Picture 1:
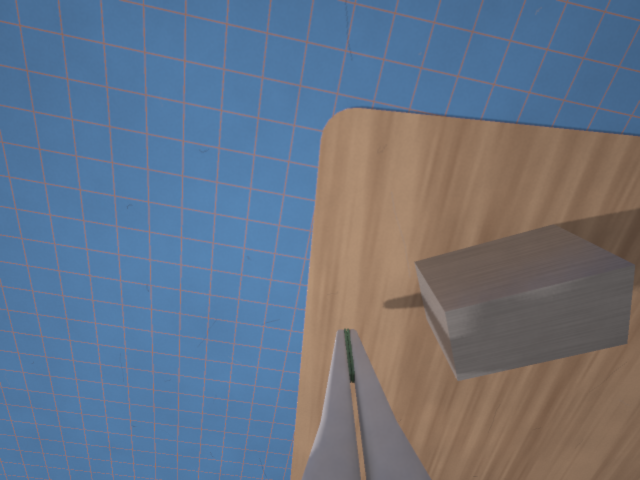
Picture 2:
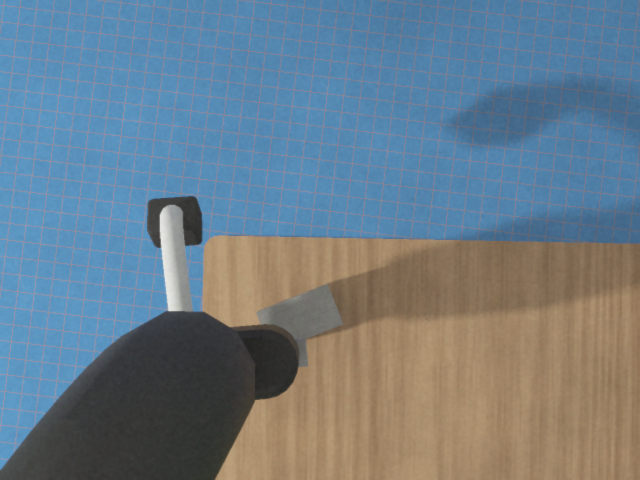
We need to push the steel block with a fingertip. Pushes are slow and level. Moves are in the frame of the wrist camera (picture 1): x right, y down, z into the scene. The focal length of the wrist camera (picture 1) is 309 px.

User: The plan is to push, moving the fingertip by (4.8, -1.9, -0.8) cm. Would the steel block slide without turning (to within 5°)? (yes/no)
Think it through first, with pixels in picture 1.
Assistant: The push goes from (346, 332) to (473, 289).
In picture 1, it goes mostly right.
The center of mass is at (508, 298). Projected to the push's height, it's at (503, 293).
The push's line passes above the center of mass.
Pushing right, above the center of mass, turns it clockwise.
Answer: no

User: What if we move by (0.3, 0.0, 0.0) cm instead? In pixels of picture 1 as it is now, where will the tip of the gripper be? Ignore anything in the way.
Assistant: (352, 332)

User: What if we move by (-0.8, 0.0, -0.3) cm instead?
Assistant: (326, 335)

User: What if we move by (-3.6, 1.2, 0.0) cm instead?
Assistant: (259, 360)

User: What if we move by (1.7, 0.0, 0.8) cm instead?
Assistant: (384, 327)
